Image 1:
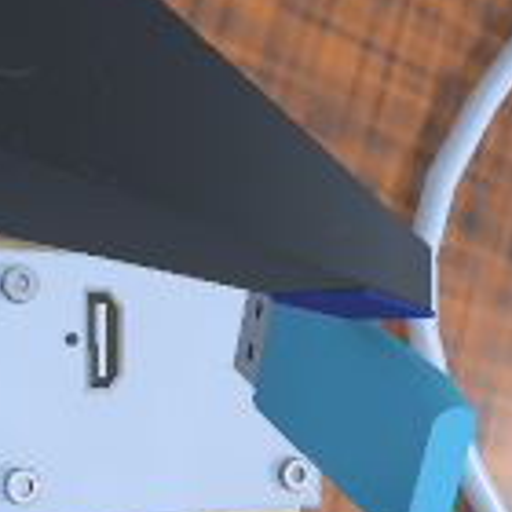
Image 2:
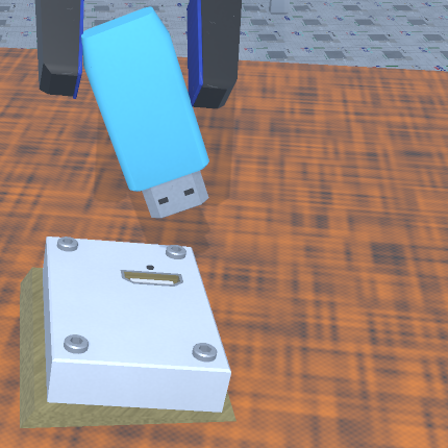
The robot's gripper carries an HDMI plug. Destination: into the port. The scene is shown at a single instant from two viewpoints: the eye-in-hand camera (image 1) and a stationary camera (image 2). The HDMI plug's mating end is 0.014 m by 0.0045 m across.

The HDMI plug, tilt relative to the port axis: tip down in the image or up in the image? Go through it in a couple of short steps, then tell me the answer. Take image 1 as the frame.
Tip at [255, 320]
30 mm back along its center line: [365, 412]
If it were straight, that would be at [379, 297]
The difference has a component of 110.5 px down in the image
At about 8.53 px/mm, that's 110.5 / 8.53 = 13.0 mm
Its back end leans asin(13.0 / 30) = 26° that way, so its tip points up in the image
Answer: up

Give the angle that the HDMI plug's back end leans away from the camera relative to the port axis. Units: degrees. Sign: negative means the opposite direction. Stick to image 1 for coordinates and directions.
-6

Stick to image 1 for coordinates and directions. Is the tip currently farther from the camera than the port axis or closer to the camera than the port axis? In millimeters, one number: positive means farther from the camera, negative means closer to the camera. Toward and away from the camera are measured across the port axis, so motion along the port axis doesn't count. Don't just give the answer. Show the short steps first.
Image 1: tip at [255, 320], port at [103, 340]
Image 2: tip at [180, 207], port at [152, 278]
Let g be the gap along the axis, d the offset away from image 1's camera, and s the offset downward in image 1
s ≈ 1.4 mm
In image 1 it looks 21.0 mm out along the axis: 0.37 g + 0.93 d - 0.01 s = 21.0
In image 2 it looks 17.4 mm out along the axis: 0.87 g - 0.46 d - 0.2 s = 17.4
Solving: g = 26.7 mm, d = 12.0 mm
Answer: 12.0
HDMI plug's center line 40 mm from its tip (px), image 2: [126, 49]
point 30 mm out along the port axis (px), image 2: [171, 172]
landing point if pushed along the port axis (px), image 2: [162, 303]
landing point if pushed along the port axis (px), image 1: [174, 335]

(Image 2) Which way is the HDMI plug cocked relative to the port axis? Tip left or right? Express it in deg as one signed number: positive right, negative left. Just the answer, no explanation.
26

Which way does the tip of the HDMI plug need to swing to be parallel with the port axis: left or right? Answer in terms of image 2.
left
